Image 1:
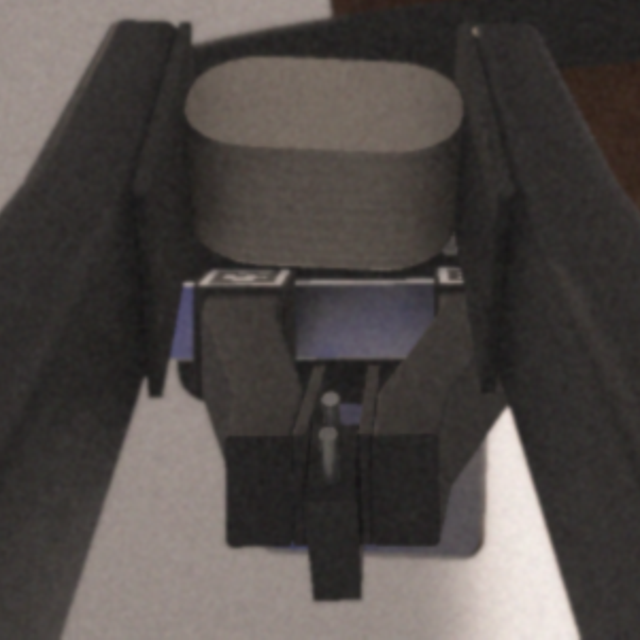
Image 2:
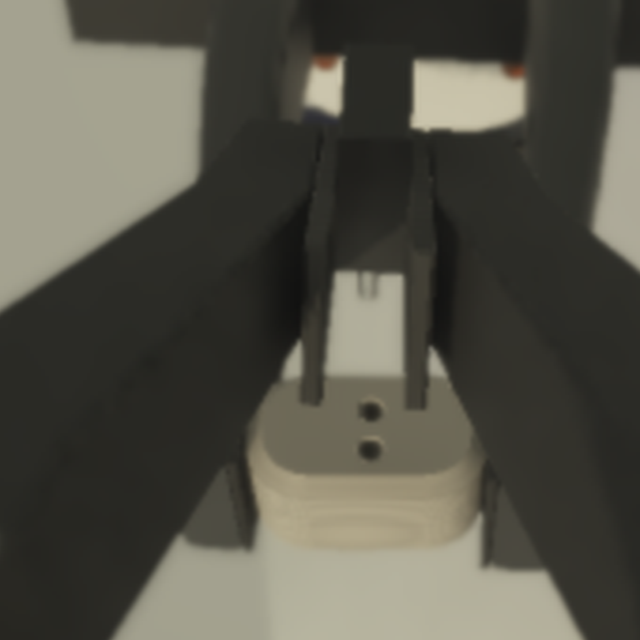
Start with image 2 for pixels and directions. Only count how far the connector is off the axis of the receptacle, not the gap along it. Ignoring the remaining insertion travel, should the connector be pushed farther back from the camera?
No.
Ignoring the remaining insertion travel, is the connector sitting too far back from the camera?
Yes.
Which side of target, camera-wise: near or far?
Far.
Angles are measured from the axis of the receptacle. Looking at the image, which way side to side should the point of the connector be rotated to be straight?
Right
